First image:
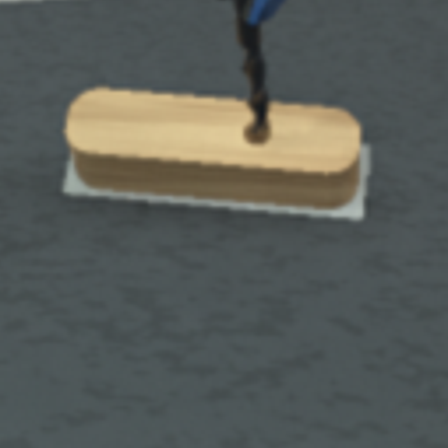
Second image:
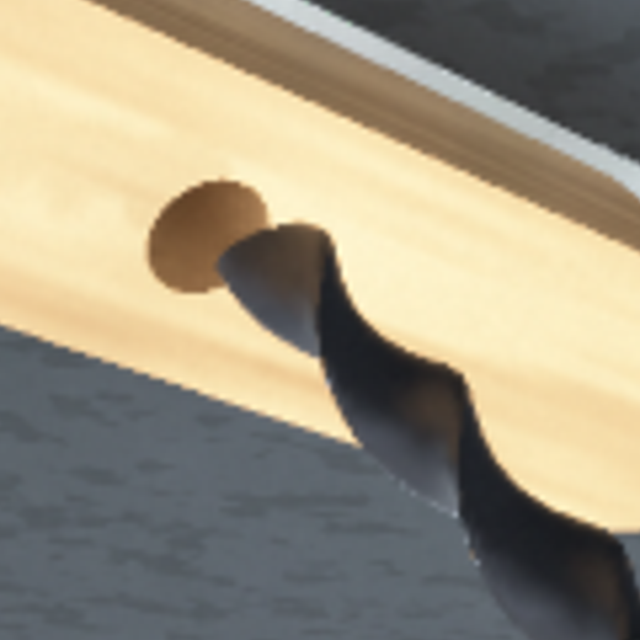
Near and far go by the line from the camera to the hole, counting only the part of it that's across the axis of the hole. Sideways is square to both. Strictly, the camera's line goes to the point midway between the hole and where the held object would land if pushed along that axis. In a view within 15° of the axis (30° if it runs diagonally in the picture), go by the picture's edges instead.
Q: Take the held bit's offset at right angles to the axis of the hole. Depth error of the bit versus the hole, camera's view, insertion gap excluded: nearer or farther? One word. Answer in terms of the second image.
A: nearer
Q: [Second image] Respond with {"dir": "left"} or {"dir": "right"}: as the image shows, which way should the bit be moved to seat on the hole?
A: {"dir": "left"}
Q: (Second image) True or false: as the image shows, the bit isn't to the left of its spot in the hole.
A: True
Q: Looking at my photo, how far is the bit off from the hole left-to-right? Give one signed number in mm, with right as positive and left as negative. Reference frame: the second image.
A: +2.3 mm
